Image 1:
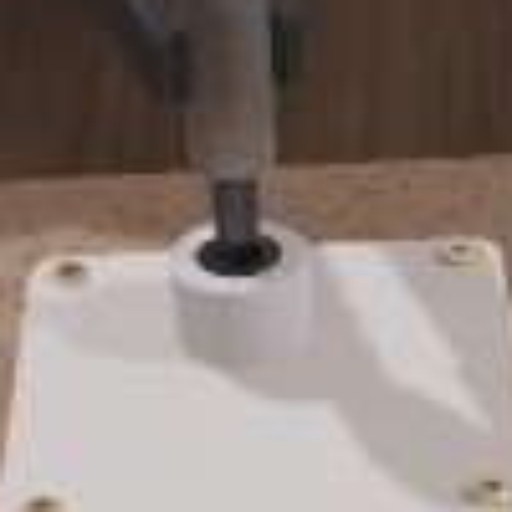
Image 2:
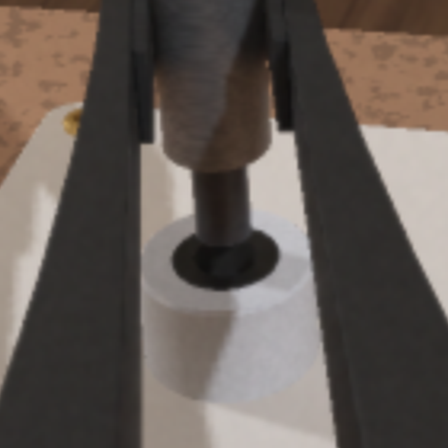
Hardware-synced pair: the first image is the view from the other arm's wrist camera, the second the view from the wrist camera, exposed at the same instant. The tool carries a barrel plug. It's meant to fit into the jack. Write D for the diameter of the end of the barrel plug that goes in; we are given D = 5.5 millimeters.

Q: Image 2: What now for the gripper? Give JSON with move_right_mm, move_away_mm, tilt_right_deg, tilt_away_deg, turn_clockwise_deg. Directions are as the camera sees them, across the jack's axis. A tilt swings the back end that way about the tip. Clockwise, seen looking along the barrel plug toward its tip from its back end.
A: {"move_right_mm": 0.0, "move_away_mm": -0.1, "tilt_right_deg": 0, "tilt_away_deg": 0, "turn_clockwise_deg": 0}
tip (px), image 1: (237, 238)
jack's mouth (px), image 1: (238, 254)
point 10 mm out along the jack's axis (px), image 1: (233, 182)
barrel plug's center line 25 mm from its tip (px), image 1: (225, 50)
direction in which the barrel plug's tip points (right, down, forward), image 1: [0.06, 0.78, 0.63]
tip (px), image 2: (224, 237)
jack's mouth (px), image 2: (225, 257)
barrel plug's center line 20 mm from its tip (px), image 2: (211, 59)
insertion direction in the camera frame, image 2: [0.04, 0.89, 0.45]
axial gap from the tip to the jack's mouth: 2.3 mm
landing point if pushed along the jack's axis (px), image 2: (225, 256)
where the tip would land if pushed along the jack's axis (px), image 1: (238, 255)

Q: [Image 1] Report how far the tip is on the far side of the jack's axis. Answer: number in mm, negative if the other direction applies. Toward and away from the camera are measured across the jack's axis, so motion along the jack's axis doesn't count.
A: -0.1
